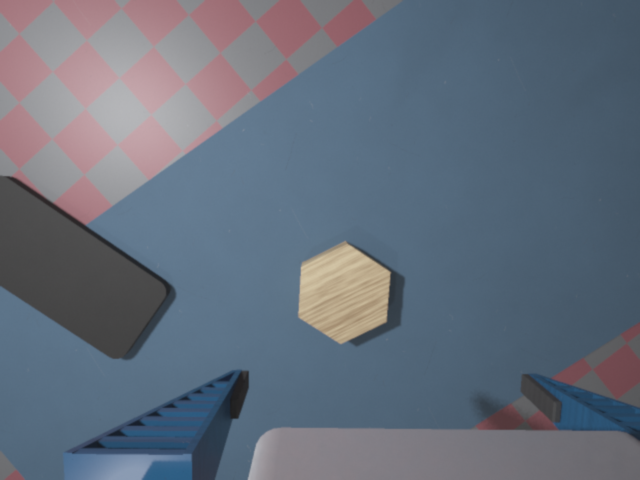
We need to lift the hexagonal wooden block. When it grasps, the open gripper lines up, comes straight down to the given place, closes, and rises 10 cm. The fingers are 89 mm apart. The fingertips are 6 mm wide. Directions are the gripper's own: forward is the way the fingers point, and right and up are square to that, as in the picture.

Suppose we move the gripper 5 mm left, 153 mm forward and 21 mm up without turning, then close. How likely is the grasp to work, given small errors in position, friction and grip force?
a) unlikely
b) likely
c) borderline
a
